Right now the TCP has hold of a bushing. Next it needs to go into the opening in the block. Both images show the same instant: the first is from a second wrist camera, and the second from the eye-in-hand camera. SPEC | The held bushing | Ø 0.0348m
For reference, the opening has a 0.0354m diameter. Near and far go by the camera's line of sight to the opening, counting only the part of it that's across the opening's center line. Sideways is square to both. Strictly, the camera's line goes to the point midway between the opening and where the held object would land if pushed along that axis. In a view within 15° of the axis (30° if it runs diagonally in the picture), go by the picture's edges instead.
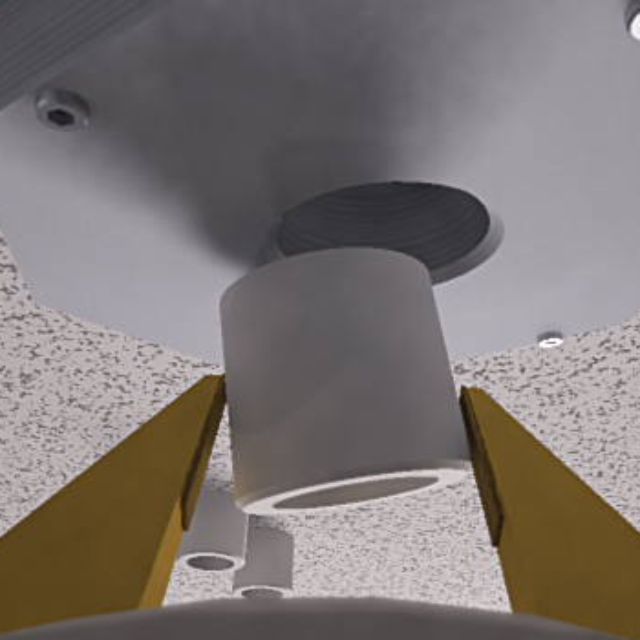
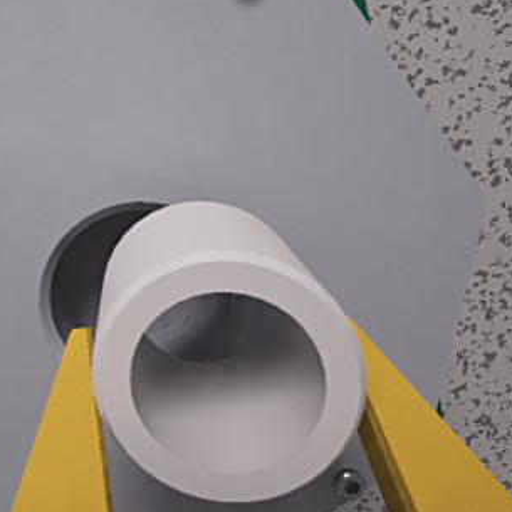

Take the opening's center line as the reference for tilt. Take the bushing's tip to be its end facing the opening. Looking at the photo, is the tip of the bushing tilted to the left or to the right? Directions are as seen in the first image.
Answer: To the left.

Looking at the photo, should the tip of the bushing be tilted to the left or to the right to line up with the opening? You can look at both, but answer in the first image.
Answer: To the right.

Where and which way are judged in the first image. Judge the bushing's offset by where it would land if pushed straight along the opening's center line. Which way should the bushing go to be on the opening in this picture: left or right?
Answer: right

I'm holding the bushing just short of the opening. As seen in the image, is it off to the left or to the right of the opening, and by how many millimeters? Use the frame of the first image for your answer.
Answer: To the left, 10 mm

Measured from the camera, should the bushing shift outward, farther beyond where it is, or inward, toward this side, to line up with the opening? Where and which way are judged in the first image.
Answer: Inward

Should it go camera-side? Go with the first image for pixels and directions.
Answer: Yes.

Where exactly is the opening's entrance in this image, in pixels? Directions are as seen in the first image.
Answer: (383, 247)

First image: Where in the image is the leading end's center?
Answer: (325, 297)

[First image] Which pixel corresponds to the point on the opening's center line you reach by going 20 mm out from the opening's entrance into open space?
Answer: (393, 363)

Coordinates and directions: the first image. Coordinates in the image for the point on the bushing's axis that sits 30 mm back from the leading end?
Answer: (355, 485)

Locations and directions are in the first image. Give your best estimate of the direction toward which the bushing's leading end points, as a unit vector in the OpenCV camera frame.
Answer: [-0.15, -0.89, 0.43]

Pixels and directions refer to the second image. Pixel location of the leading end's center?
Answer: (200, 296)

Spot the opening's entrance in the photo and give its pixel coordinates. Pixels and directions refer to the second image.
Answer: (141, 302)

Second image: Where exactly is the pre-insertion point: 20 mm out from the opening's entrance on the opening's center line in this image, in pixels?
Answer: (155, 349)

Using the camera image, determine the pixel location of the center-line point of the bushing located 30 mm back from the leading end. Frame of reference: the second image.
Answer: (224, 379)

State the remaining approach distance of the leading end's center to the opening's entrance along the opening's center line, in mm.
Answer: 7 mm

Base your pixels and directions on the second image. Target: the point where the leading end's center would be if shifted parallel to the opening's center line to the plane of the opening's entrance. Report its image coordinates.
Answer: (192, 283)

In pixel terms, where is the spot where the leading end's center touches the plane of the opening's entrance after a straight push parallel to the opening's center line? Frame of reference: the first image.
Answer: (324, 258)
